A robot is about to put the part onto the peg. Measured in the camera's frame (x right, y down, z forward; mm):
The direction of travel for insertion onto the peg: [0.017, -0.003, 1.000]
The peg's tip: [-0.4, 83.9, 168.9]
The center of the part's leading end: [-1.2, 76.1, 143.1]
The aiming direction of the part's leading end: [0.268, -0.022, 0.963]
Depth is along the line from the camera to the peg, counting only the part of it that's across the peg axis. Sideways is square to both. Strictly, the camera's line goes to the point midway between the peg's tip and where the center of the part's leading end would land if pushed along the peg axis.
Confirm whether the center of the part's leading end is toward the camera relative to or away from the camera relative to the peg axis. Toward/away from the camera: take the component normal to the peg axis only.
toward
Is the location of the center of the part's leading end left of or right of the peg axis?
left
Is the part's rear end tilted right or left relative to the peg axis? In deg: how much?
left, 15°
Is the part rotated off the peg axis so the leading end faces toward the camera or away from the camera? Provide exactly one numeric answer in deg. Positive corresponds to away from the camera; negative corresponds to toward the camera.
-2
